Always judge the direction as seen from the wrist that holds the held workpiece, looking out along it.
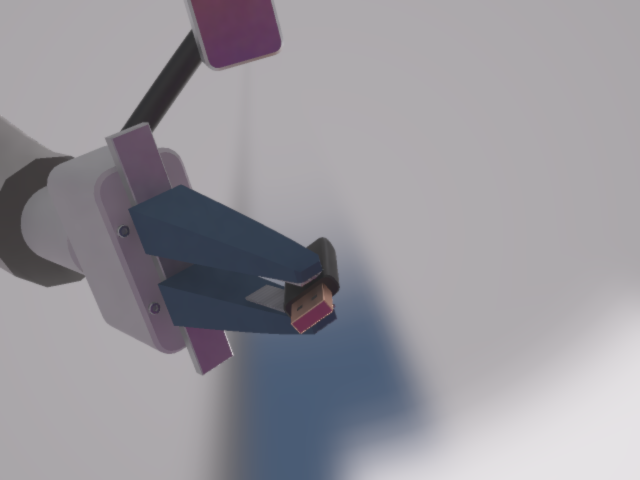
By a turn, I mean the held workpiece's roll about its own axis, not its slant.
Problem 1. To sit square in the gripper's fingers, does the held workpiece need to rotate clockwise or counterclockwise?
counterclockwise
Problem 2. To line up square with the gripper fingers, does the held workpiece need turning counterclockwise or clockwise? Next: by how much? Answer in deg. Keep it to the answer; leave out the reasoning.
23° counterclockwise
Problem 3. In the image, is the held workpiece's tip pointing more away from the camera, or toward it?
toward
